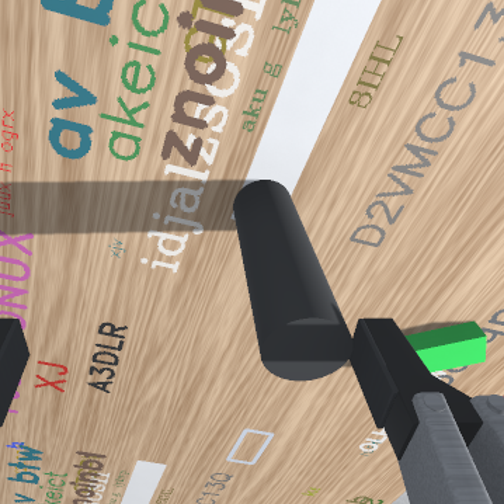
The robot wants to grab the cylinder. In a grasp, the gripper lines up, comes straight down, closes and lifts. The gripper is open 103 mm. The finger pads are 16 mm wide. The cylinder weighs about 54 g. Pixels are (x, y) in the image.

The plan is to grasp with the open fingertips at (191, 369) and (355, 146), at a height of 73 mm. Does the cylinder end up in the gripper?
No.
